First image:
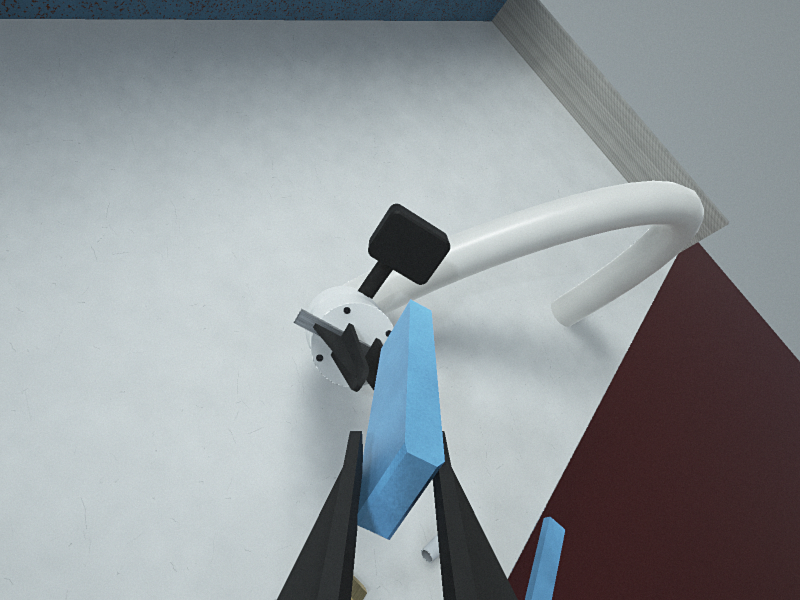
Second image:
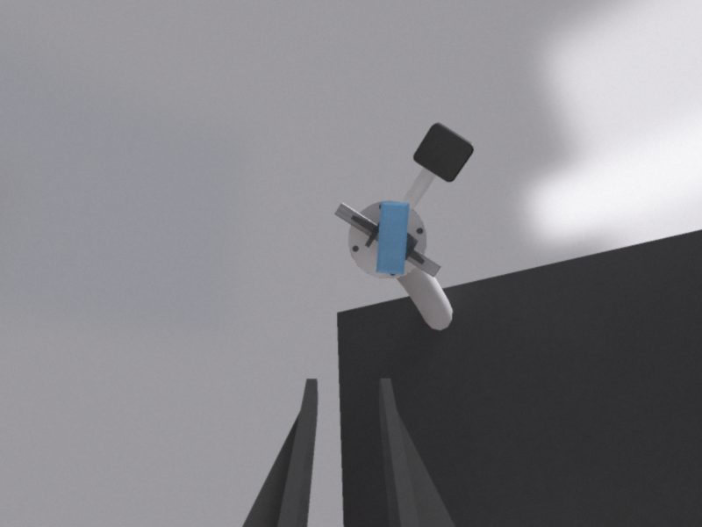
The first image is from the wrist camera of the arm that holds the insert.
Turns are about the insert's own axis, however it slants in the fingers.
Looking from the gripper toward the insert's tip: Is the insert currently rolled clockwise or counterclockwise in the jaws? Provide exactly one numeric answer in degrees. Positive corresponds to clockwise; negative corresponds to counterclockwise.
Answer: 29

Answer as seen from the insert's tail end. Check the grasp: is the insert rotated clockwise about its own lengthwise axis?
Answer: Yes

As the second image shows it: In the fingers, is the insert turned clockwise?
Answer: No

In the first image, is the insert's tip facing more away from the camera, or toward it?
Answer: Away

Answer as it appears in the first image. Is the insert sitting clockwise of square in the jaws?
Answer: Yes
